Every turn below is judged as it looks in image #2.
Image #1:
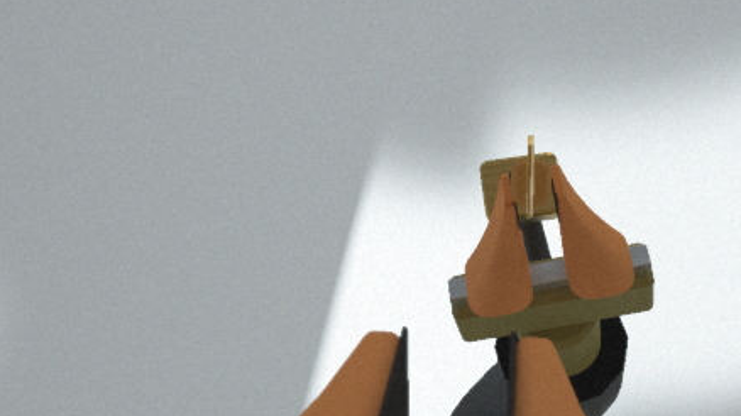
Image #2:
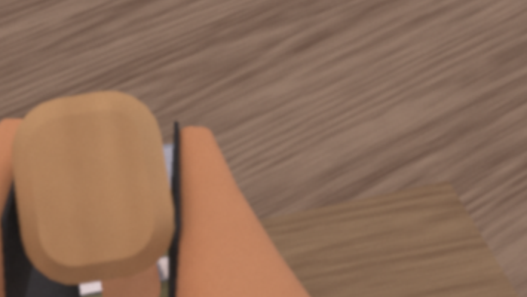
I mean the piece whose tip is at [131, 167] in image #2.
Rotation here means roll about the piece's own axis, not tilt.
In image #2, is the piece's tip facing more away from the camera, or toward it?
Away
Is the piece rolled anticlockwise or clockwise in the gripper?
Anticlockwise
